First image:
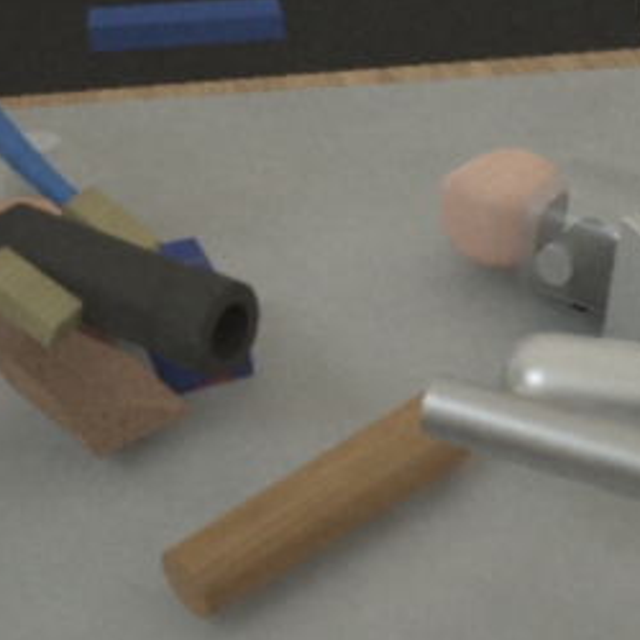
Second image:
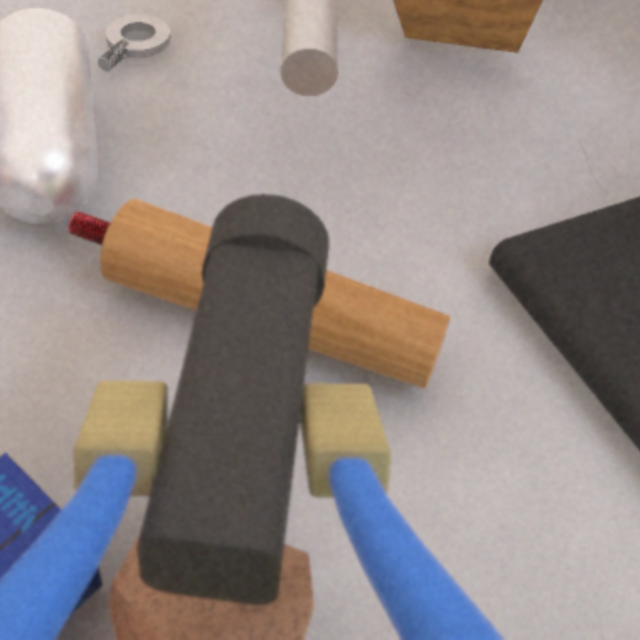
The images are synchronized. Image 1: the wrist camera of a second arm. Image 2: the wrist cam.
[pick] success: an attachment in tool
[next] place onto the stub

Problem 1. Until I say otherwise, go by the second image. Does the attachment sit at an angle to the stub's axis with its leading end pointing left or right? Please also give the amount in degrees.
right, 4.7°
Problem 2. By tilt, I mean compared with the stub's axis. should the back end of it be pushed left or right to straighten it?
right
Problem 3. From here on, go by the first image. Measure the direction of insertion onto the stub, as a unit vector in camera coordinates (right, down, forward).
[0.91, 0.31, -0.29]
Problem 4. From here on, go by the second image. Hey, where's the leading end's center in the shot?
(270, 238)
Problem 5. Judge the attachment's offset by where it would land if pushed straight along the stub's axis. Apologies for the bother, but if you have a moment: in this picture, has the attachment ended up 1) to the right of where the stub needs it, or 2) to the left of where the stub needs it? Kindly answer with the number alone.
2
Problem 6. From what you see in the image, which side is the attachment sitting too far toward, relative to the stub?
The left
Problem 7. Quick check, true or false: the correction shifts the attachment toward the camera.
True
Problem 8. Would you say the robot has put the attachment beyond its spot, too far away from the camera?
Yes
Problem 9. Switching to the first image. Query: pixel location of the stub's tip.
(433, 404)
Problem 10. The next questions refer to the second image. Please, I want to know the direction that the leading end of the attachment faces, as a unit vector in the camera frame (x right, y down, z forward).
[0.12, -0.67, 0.73]
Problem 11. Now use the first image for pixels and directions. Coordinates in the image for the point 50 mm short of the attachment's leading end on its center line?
(48, 259)
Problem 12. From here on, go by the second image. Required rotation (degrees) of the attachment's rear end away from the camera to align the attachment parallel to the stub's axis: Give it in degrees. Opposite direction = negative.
2.9
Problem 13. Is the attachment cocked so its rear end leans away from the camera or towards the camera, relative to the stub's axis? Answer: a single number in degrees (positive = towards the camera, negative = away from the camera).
2.9
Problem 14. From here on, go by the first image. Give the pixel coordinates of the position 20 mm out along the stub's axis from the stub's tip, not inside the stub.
(339, 377)
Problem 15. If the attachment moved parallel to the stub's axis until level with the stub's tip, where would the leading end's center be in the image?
(446, 392)
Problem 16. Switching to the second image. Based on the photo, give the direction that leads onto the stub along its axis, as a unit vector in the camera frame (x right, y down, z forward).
[0.04, -0.71, 0.70]
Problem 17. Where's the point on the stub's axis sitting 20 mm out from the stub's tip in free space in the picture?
(307, 132)
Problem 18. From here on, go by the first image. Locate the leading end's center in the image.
(230, 332)
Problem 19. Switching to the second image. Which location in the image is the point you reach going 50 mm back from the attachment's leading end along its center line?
(224, 485)
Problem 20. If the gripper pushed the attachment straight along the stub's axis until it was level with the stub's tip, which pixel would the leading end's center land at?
(280, 76)
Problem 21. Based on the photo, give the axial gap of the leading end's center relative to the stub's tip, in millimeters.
48.8 mm
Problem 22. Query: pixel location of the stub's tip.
(309, 73)
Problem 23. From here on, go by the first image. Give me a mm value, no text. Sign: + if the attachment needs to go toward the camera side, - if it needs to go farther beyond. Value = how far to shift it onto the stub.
5.6
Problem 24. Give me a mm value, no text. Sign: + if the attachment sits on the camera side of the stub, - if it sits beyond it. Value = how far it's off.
-5.6
